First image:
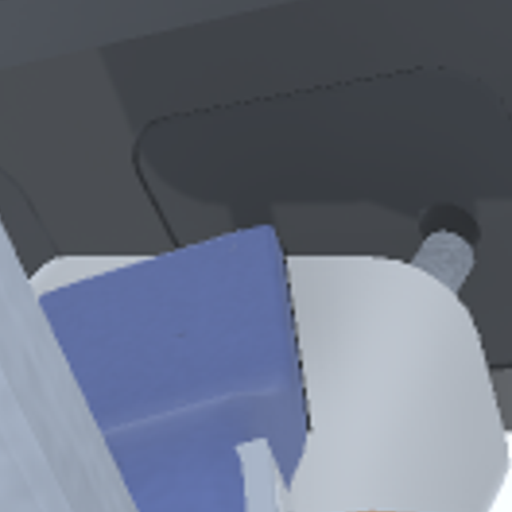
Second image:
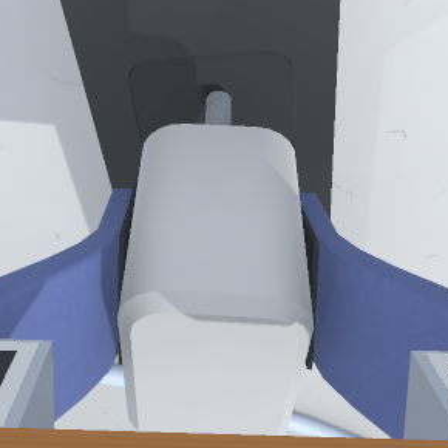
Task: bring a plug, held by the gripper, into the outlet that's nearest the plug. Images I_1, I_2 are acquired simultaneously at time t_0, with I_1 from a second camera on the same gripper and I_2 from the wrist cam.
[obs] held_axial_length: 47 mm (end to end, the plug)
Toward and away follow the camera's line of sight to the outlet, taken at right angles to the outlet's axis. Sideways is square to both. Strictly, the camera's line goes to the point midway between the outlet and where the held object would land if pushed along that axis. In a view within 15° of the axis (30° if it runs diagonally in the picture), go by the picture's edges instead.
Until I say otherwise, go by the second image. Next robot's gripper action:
Twist the plug 7 deg anticlockwise, as seen from its tail end. Then guide it straight in.
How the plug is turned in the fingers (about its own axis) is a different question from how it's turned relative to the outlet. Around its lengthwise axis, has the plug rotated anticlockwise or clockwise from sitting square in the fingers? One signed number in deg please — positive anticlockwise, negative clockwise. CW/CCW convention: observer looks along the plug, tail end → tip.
0
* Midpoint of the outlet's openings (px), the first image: [351, 241]
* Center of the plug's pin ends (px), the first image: [348, 249]
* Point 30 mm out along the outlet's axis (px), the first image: [196, 477]
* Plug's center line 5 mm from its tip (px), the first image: [325, 283]
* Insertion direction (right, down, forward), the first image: [0.44, -0.63, 0.64]
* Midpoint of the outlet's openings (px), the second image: [216, 134]
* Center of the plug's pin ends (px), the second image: [216, 137]
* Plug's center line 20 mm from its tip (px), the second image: [214, 222]
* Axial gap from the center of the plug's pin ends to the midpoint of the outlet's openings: 1 mm
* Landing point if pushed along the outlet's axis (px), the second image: [216, 133]
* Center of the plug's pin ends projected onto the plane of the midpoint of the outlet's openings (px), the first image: [353, 242]
